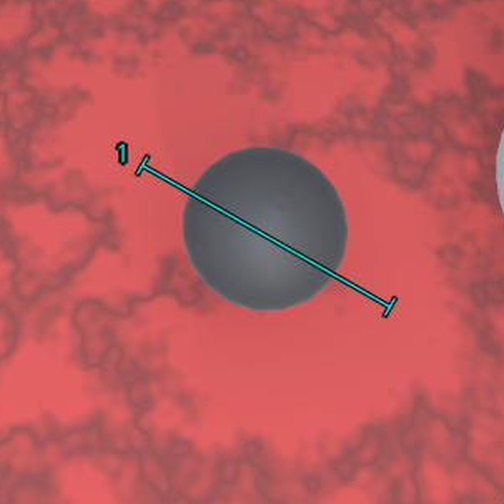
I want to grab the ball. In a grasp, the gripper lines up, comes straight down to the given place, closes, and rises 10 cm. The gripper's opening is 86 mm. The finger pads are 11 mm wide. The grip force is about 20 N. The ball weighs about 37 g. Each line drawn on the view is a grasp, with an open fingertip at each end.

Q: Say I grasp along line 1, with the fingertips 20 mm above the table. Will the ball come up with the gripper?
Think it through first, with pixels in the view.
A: Open fingertips: [142, 165] and [389, 306]
Way in: clear.
The fingers overlap it by 29 mm from their tips.
Width at the pads: 48 mm
Once gripped, the pads press on it head-on.
Weight: about 37 g
Center of mass: [263, 226], 1 mm horizontally from the middle of where it's gripped
The pads can hold that.
Answer: Yes
